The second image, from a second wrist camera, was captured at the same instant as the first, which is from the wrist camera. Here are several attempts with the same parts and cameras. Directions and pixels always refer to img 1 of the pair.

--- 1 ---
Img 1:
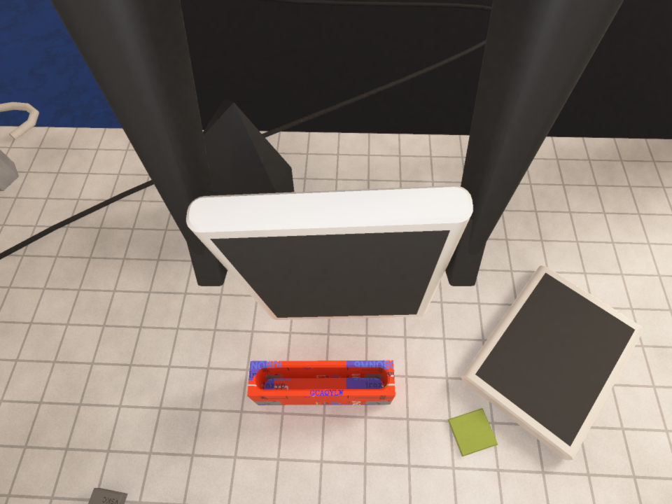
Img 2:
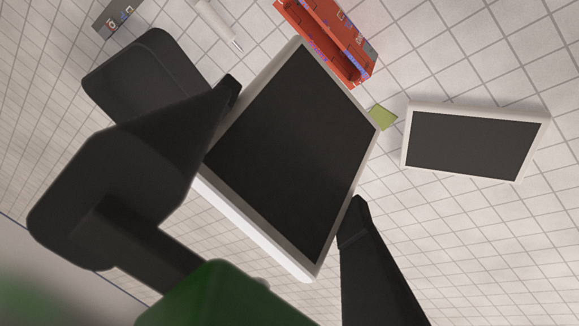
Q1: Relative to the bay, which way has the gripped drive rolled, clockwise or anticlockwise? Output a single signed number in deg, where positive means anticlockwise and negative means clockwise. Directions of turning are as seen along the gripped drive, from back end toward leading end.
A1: 0
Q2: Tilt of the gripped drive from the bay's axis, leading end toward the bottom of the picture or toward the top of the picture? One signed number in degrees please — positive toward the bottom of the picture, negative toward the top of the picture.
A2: -5
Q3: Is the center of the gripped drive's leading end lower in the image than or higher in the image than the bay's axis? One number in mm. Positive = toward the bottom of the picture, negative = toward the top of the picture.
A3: -19.1

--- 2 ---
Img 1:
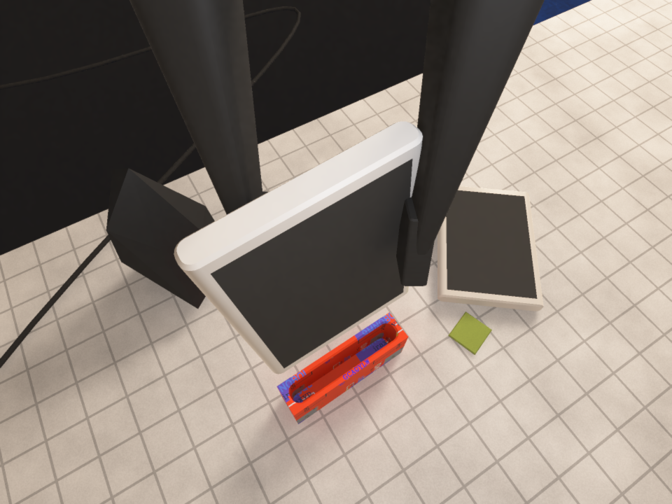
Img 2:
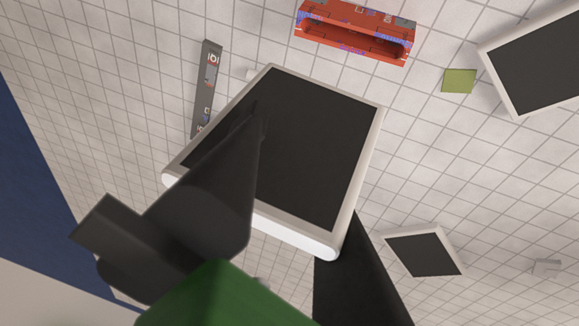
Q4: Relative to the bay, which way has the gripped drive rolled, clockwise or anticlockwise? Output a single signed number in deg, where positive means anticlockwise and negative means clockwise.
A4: -2
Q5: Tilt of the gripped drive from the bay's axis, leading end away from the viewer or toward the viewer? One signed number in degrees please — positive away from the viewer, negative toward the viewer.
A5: 0
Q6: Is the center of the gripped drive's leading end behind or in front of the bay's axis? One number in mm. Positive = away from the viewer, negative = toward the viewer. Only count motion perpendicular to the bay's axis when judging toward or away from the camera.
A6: -1.8

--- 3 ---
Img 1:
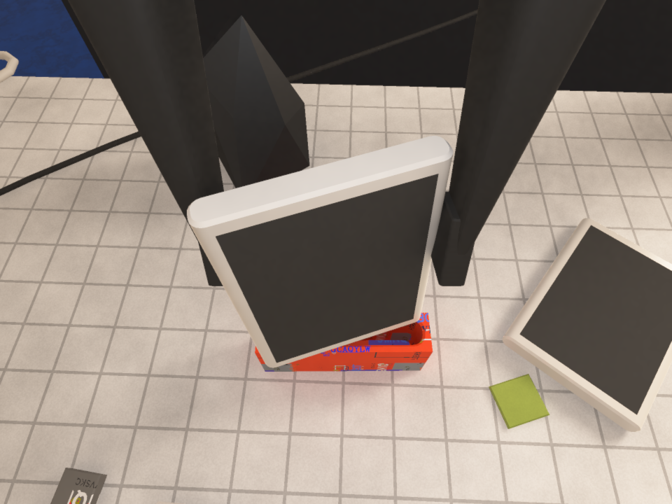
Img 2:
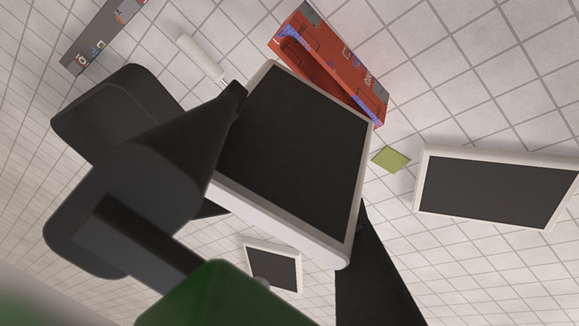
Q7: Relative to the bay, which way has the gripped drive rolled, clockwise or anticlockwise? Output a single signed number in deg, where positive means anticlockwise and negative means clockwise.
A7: 17
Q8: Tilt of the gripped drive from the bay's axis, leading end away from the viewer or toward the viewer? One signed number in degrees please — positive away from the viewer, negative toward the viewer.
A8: -5
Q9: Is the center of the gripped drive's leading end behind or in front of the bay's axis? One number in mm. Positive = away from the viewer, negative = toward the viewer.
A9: -3.7
